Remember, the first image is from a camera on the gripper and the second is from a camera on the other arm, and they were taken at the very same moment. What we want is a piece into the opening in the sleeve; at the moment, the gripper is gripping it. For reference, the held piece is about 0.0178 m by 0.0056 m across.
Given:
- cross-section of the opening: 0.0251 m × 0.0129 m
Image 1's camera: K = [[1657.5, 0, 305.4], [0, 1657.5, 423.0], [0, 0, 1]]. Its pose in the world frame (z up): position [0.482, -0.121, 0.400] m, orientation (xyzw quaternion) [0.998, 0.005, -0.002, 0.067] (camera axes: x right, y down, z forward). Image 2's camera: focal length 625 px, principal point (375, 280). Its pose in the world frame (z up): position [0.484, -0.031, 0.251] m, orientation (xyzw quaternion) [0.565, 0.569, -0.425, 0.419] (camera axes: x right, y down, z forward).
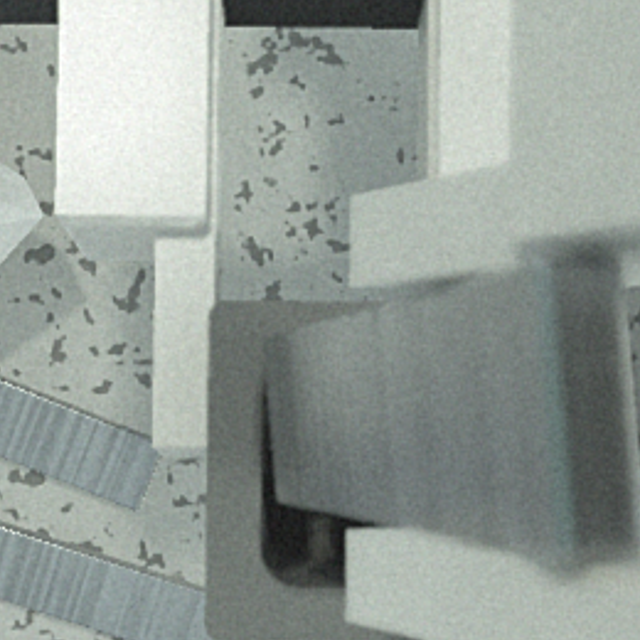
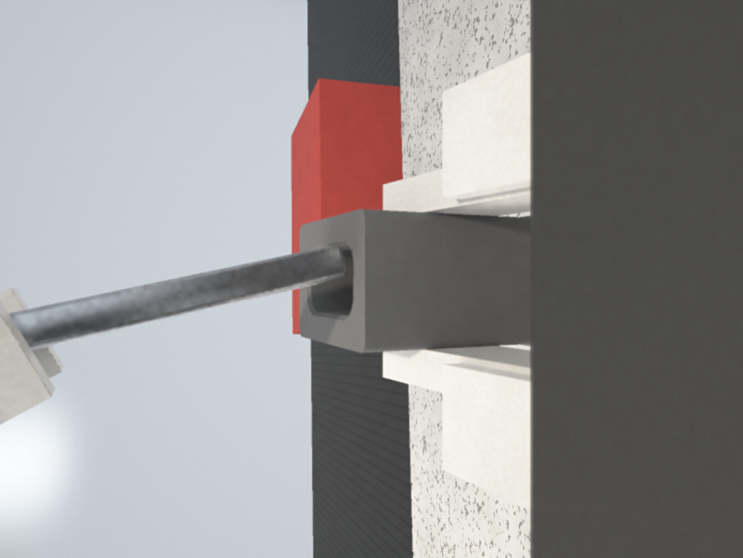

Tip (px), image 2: (328, 265)
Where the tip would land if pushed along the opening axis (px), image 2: (338, 265)
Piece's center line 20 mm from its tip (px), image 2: (221, 288)
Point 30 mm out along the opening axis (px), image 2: (165, 280)
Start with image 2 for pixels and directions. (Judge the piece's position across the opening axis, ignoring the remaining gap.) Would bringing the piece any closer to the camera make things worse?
Yes
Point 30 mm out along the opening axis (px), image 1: (325, 483)
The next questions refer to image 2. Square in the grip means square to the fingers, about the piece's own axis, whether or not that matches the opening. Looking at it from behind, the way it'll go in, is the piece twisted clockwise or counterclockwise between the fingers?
counterclockwise
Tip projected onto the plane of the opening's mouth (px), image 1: (294, 418)
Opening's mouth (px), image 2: (327, 280)
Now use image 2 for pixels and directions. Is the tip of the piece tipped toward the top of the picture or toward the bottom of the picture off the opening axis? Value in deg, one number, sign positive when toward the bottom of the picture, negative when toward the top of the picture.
-12
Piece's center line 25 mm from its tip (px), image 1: (352, 416)
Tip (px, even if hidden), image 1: (294, 418)
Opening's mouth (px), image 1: (320, 472)
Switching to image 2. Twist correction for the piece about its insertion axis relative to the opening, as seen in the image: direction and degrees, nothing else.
clockwise 6°
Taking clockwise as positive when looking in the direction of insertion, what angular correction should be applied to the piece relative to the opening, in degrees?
6°
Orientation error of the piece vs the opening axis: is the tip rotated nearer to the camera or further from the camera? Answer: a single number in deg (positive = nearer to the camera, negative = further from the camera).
-1
